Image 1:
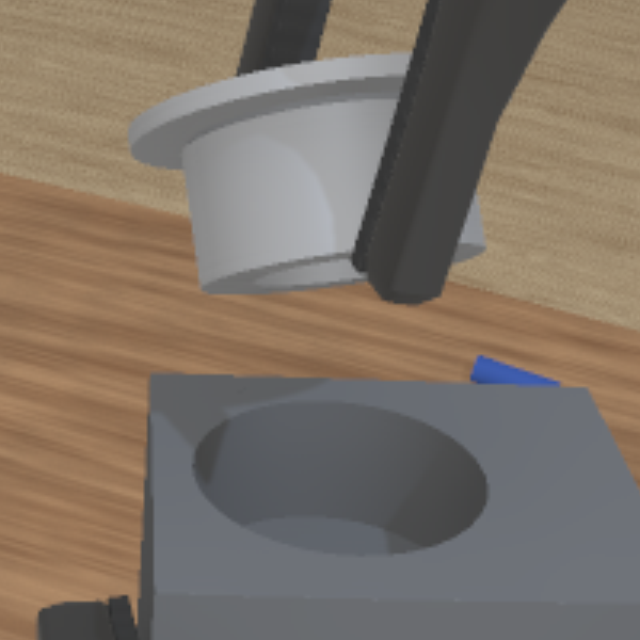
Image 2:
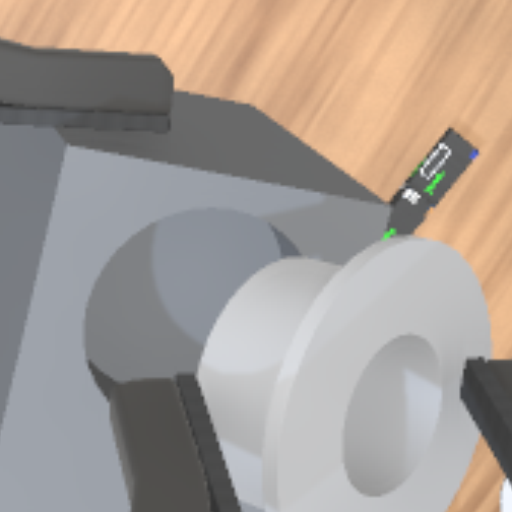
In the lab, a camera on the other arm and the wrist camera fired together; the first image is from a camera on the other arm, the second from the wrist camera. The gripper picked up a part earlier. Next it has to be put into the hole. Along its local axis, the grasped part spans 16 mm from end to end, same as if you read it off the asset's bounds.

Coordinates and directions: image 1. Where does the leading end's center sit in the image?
[343, 270]
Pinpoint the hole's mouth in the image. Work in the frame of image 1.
[341, 472]
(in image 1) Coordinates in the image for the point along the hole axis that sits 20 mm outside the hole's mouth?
[361, 291]
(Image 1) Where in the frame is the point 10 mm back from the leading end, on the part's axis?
[328, 169]
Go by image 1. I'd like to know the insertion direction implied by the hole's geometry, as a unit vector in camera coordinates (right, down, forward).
[0.02, 0.88, 0.48]
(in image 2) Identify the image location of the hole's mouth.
[202, 325]
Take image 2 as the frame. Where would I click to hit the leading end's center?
[278, 380]
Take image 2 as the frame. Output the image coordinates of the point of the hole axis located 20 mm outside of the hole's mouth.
[245, 384]
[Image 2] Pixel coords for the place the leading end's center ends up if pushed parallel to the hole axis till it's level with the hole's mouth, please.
[231, 319]
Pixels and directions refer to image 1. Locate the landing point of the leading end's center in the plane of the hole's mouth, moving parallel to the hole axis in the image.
[324, 454]
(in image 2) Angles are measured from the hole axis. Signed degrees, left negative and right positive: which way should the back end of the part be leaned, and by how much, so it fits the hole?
-32°
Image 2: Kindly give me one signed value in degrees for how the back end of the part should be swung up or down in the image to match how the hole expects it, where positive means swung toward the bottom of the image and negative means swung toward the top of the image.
+3°
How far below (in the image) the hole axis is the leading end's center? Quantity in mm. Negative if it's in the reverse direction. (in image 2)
-1
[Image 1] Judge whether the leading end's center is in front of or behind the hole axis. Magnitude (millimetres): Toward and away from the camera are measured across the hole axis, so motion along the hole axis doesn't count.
3 mm behind
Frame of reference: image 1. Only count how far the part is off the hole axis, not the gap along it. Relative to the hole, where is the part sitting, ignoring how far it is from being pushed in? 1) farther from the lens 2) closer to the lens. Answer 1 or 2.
1
